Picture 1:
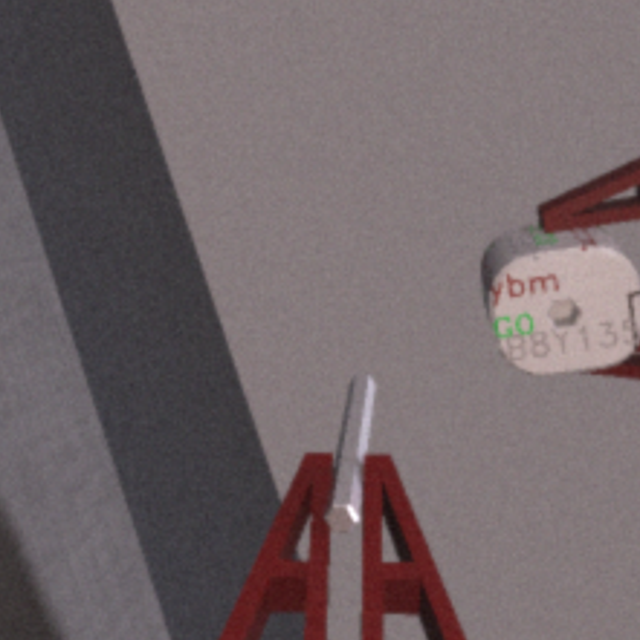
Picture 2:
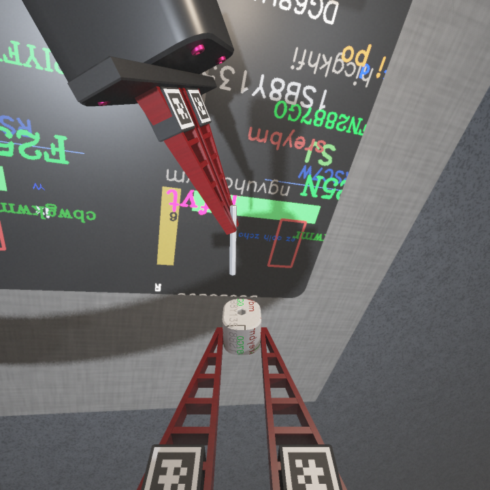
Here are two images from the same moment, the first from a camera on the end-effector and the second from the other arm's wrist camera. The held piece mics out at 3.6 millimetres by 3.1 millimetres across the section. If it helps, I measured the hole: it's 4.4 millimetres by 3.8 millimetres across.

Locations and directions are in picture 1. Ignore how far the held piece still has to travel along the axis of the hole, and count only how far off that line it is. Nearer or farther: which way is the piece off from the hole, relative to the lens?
Farther

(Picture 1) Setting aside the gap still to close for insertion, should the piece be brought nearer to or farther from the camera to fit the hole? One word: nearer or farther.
nearer

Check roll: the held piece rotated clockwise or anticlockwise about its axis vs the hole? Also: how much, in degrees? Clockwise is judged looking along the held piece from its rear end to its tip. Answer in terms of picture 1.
Unclear from this view: probably between 27 degrees clockwise and 1 degree anticlockwise. I'd look again from closer, or from another side.

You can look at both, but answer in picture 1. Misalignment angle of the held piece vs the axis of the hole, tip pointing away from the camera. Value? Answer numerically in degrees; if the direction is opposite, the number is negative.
+1
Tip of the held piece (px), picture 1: x=362, y=383
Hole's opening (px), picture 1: x=564, y=315
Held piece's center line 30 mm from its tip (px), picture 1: x=347, y=478
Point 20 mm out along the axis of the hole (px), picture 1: x=588, y=367
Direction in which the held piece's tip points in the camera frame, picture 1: [0.06, -0.12, 0.99]
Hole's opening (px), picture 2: x=241, y=311
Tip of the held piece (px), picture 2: x=232, y=273
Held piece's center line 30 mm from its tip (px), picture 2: x=233, y=224
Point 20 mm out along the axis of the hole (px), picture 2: x=241, y=276
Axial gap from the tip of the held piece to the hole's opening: 2.2 mm
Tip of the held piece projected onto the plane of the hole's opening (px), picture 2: x=232, y=277
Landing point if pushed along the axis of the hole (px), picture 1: x=362, y=377

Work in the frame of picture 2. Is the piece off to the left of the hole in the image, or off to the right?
It's off to the left.

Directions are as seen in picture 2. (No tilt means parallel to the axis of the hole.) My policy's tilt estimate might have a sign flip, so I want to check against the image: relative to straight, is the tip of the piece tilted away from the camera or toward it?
The tip is tilted toward the camera.
